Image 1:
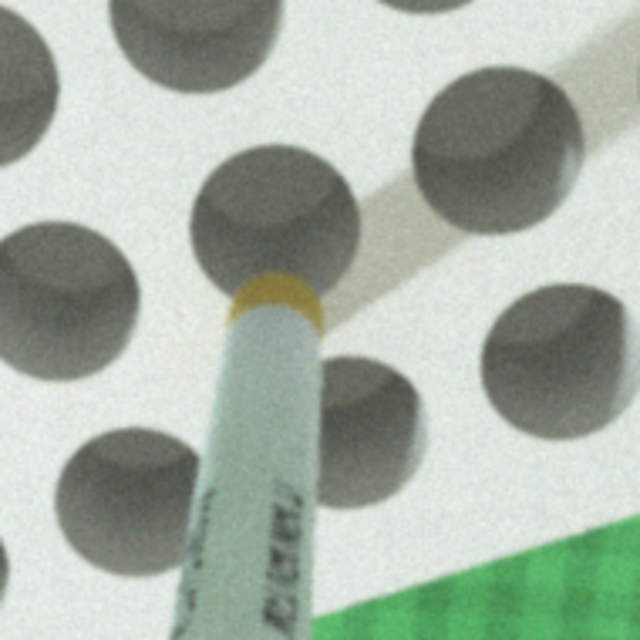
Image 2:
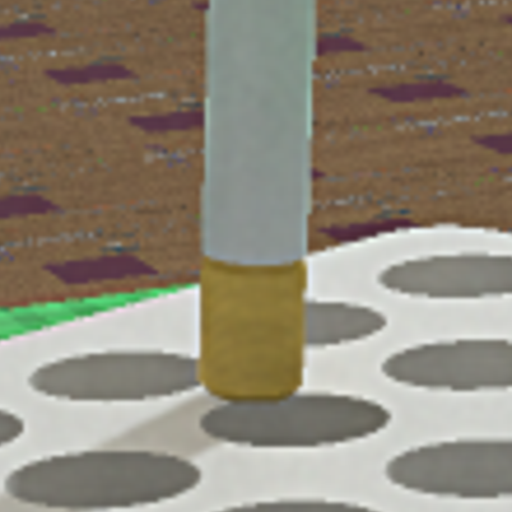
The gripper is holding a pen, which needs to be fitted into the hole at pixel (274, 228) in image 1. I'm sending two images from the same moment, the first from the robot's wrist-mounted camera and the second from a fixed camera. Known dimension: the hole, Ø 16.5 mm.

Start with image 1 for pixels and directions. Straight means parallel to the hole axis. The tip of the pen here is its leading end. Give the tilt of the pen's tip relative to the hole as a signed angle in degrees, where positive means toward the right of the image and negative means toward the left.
+3°
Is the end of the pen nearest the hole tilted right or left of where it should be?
right
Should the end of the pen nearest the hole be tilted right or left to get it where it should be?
left
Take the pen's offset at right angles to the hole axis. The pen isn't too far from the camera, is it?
Yes, it is.
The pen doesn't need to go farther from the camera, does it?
No, it doesn't.
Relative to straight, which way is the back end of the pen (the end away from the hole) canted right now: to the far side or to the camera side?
Camera side
